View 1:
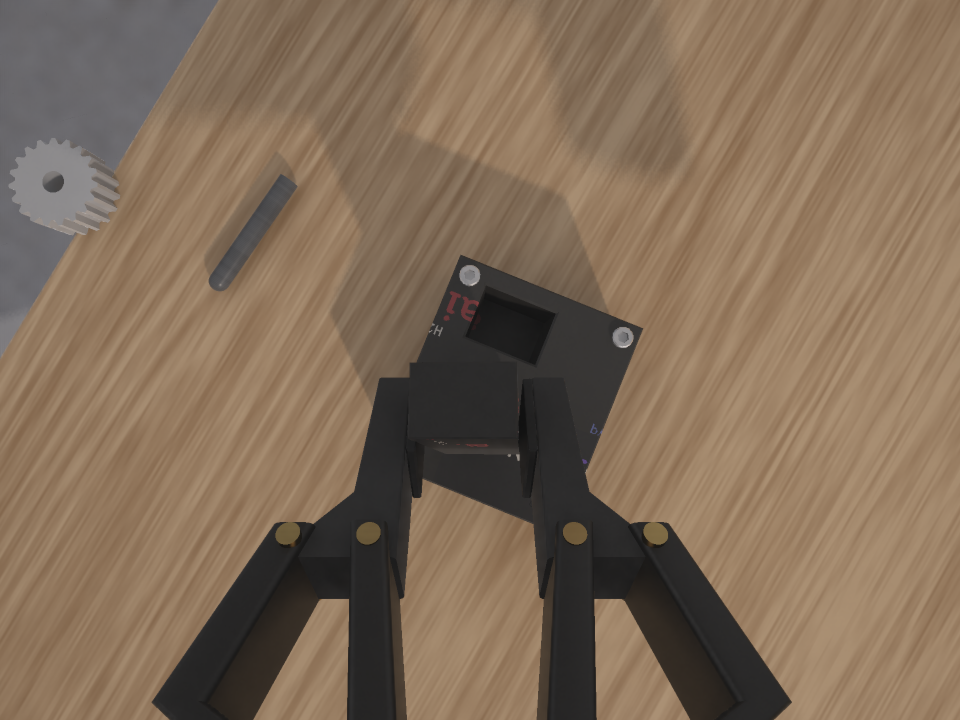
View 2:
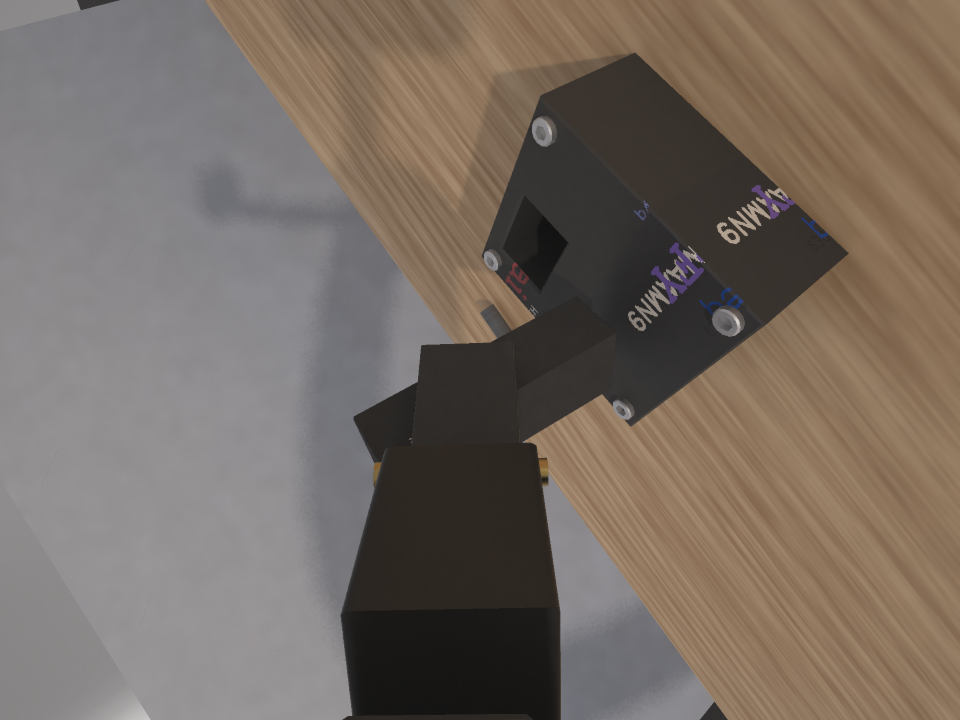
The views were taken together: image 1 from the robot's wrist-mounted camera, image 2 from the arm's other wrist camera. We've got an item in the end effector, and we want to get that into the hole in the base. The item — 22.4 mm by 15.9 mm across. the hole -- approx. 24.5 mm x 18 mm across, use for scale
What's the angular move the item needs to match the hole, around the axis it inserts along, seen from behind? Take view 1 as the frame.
22 degrees clockwise

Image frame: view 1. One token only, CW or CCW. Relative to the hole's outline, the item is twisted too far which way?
CCW

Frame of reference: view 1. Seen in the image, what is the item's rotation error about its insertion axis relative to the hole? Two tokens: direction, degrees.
anticlockwise 22

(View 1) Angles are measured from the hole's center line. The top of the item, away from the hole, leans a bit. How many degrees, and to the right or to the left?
5° to the left

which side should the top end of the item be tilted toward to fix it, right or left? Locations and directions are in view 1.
right

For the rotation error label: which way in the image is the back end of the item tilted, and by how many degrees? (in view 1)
Left, 5°

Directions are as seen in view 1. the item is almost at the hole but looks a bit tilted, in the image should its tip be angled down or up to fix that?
its tip should be angled up.

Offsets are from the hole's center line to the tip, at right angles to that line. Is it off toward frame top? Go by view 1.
No

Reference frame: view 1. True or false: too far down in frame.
True

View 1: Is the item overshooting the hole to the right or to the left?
left

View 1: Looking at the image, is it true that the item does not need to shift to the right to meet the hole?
No
